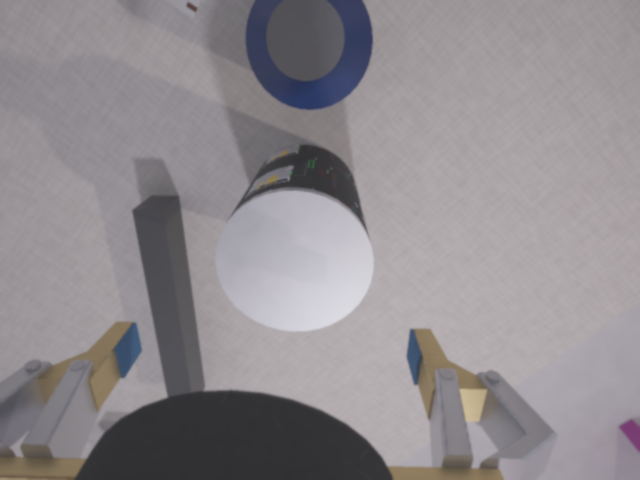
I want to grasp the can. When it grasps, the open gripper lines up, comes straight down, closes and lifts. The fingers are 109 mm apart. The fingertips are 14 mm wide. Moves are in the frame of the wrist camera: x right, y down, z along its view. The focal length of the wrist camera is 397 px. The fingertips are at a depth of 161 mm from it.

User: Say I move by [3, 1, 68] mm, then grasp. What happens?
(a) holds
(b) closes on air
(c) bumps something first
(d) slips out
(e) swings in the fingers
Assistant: d

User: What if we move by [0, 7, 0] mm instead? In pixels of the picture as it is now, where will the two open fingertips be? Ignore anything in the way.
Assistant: [139, 352] and [407, 358]

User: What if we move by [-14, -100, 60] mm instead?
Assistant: [163, 130] and [359, 134]

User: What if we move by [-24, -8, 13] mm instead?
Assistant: [99, 310] and [346, 316]

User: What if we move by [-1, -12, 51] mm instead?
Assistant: [181, 290] and [385, 295]
